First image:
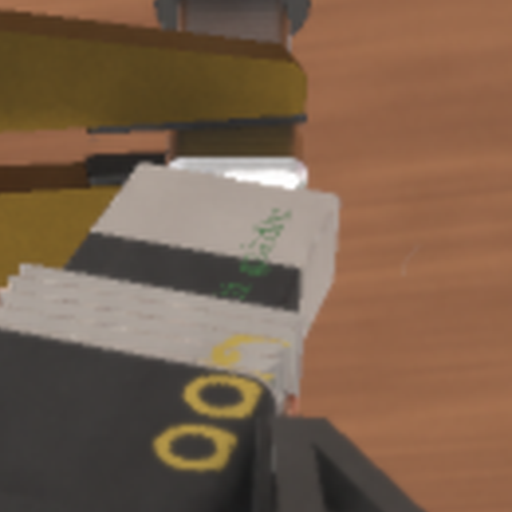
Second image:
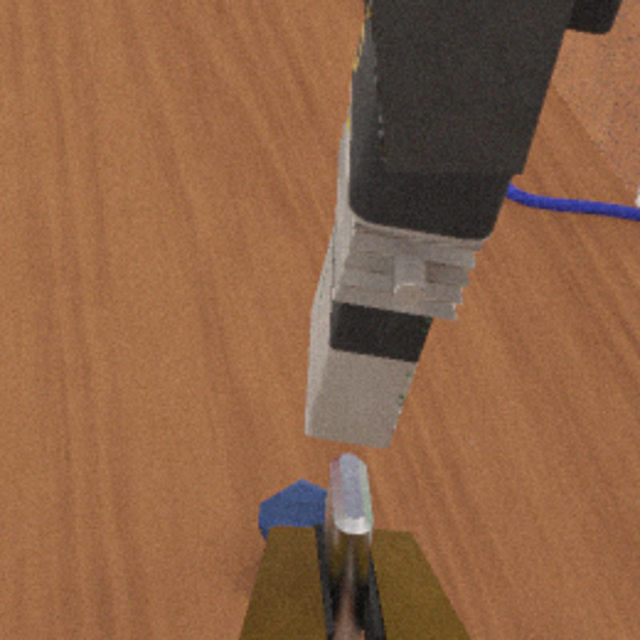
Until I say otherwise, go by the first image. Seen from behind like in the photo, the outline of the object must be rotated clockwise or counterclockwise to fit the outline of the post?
counterclockwise
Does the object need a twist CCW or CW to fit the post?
It needs a 3° twist CCW.
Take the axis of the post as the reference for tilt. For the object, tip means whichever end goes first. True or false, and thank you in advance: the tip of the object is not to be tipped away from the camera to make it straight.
False
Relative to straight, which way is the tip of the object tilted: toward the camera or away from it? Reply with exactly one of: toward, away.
toward
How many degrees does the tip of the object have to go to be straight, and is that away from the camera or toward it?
6°, away from the camera
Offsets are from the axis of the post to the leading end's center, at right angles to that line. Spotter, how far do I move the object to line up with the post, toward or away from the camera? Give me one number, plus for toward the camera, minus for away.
-1.6 mm
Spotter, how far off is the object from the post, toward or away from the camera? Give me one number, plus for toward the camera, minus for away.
+1.6 mm
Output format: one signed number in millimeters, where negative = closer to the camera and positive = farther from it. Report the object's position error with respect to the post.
-1.6
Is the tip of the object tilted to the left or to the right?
The tip is tilted to the right.
